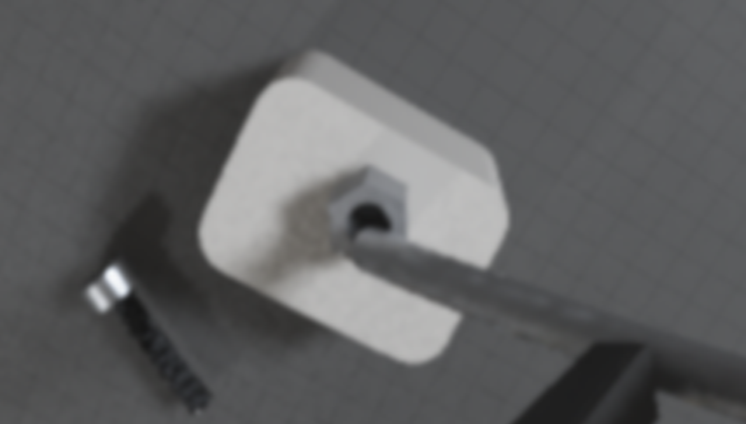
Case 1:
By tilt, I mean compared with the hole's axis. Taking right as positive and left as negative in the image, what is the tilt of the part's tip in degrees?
-33.5°

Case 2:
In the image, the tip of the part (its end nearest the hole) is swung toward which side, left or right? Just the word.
left

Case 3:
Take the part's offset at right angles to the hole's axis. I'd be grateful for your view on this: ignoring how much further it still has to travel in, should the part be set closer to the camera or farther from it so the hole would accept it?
closer

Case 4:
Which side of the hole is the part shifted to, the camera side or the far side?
The far side, 3.2 mm.

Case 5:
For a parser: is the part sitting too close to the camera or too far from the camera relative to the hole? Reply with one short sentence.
It is too far from the camera.
